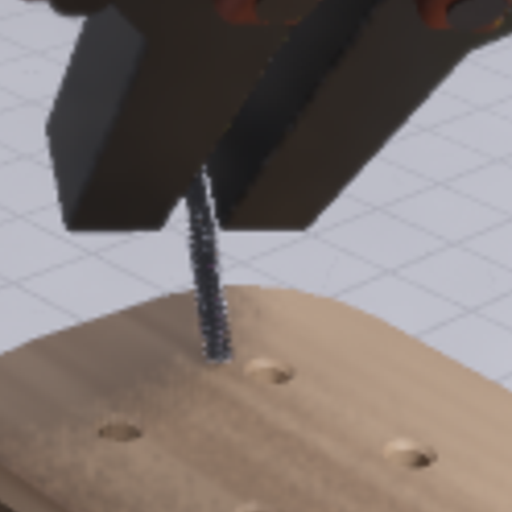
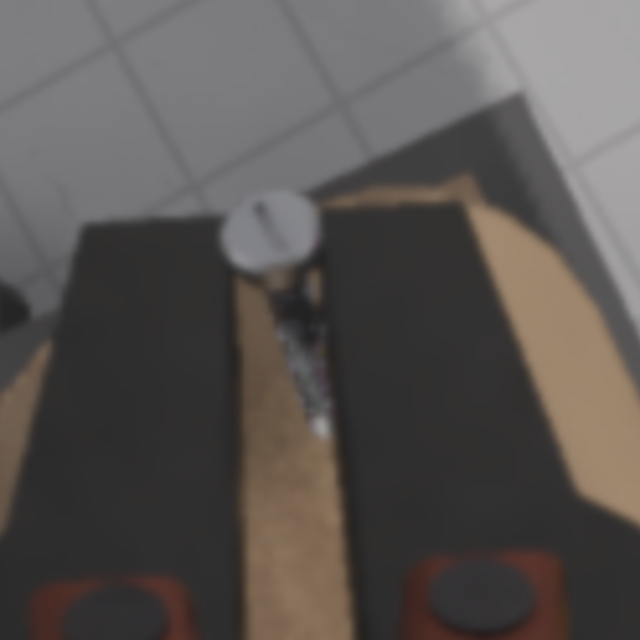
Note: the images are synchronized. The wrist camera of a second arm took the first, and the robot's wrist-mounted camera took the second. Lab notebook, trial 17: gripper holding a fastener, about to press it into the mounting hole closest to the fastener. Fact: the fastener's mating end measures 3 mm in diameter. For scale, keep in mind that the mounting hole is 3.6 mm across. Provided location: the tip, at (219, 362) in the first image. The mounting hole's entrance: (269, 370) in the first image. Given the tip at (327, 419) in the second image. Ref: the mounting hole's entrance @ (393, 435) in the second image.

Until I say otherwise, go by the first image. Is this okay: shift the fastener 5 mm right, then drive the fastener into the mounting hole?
No. Tilt the fastener's tail end 13° right and 21° towards the camera, pivoting on its tip. Then make that move, and guide it straight in.
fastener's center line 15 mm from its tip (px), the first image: (195, 190)
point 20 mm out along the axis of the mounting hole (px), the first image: (289, 157)
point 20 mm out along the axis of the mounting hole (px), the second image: (385, 418)
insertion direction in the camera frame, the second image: [0.05, 0.09, 0.99]
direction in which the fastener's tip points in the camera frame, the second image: [0.14, 0.49, 0.86]
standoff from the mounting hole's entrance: 1 mm
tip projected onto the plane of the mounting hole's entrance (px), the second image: (328, 419)
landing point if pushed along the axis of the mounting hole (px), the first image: (218, 368)
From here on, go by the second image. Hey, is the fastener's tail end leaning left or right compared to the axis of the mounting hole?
left
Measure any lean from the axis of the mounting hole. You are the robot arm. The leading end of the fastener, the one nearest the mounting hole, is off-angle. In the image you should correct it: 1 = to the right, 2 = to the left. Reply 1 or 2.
2
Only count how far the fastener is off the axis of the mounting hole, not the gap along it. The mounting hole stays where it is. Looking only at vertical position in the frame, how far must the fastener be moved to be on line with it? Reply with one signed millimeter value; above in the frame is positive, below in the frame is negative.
-1 mm
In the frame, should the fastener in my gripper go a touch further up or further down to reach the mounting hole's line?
down
